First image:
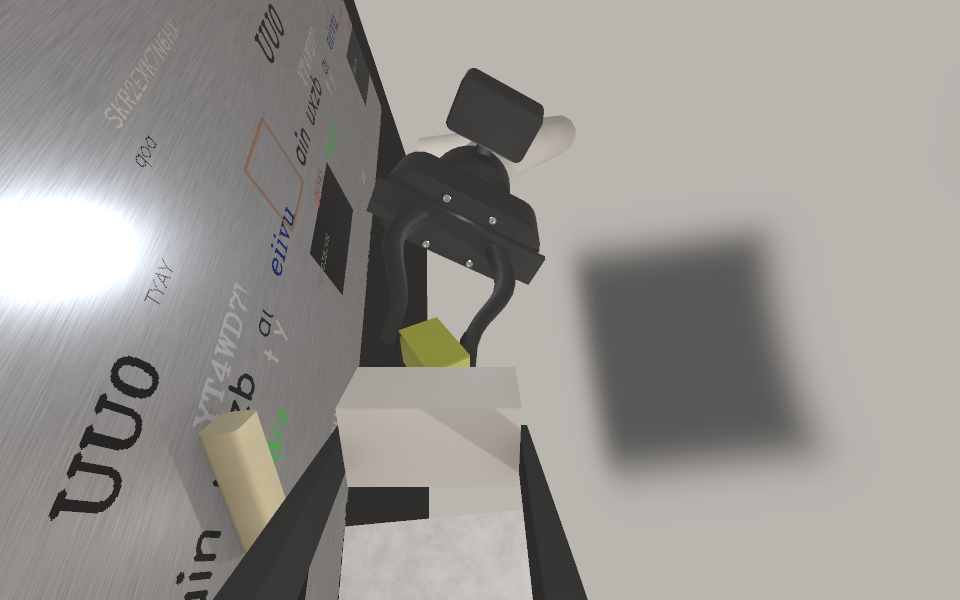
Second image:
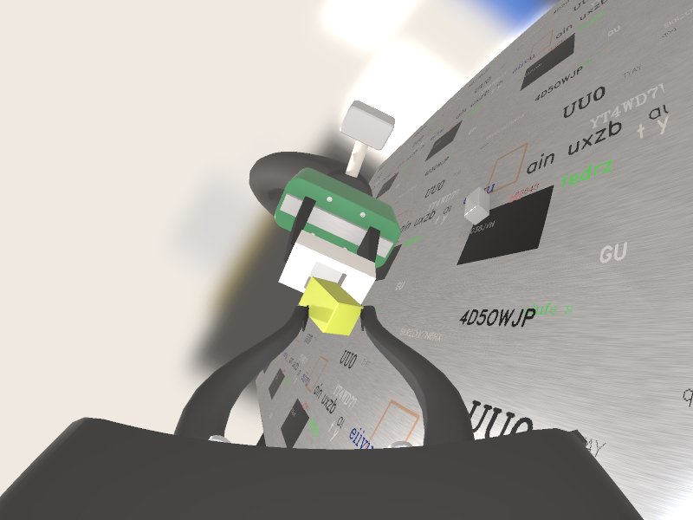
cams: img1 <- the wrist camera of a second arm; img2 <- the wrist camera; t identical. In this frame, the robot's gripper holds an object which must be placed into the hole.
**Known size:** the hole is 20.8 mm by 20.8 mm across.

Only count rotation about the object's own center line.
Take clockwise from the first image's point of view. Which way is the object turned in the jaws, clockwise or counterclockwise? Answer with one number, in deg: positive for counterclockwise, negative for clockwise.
31

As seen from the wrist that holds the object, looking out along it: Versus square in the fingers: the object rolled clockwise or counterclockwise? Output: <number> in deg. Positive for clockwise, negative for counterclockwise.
31

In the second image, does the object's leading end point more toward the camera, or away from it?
away

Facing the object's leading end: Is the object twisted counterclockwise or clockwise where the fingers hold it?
counterclockwise
